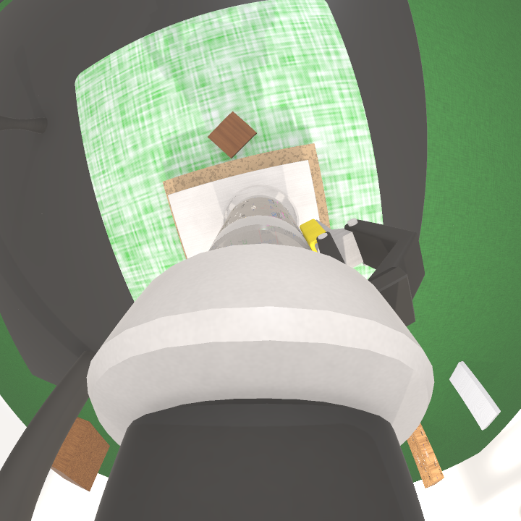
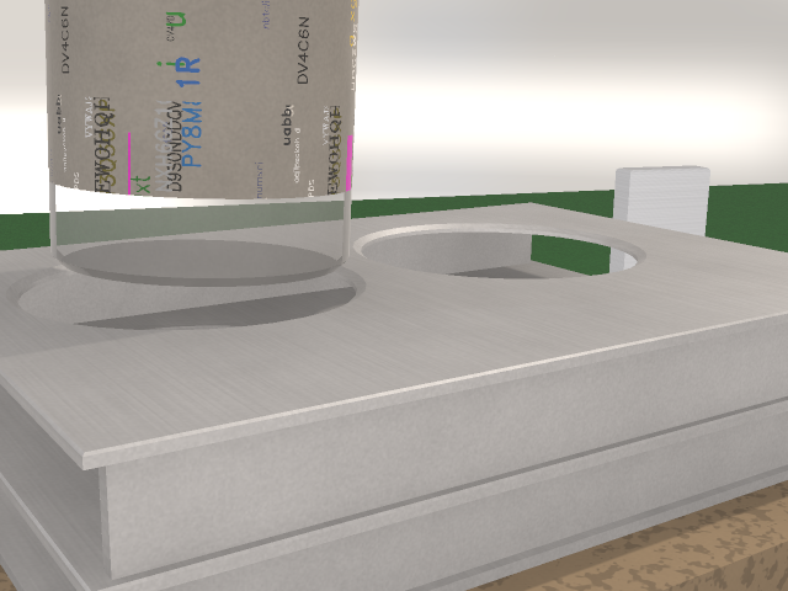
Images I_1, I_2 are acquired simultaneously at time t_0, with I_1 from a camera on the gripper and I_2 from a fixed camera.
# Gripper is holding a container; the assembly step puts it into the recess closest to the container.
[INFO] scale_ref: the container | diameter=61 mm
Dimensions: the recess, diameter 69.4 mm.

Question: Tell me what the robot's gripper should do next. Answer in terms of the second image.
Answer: It's lined up and straight, so slide it straight in.
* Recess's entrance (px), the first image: (260, 223)
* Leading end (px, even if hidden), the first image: (259, 227)
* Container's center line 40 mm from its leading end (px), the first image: (260, 241)
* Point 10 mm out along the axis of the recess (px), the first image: (259, 226)
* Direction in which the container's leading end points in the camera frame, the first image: [0.01, -0.39, 0.92]
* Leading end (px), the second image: (203, 260)
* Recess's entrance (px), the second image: (191, 283)
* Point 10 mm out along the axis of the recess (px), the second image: (190, 236)
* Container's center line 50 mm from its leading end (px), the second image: (205, 13)
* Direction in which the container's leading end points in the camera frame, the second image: [-0.04, 0.98, 0.20]
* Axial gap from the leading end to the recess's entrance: 4.9 mm
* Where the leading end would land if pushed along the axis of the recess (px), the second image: (204, 283)
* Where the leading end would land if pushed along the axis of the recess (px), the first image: (260, 226)
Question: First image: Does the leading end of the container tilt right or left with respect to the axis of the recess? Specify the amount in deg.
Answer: Left, 1°
